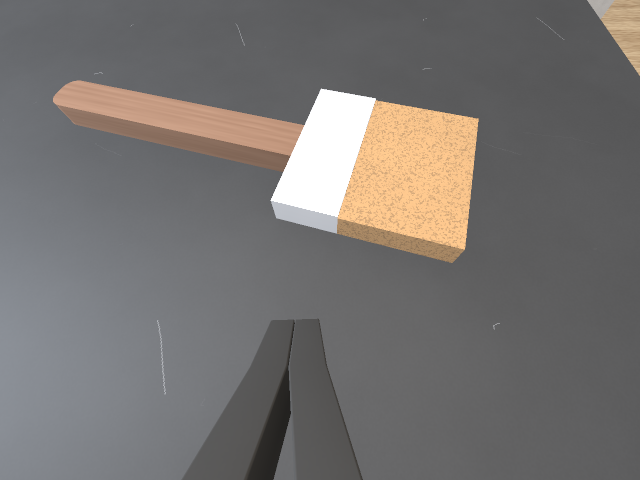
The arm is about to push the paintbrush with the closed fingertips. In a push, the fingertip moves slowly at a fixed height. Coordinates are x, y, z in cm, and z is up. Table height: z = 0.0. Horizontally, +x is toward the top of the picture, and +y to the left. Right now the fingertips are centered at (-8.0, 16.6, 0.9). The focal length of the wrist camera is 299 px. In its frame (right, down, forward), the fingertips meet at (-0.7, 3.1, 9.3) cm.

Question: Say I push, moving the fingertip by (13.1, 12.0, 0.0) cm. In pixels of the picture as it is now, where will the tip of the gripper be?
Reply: (75, 77)

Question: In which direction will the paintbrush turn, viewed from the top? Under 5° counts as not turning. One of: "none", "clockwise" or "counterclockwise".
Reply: clockwise
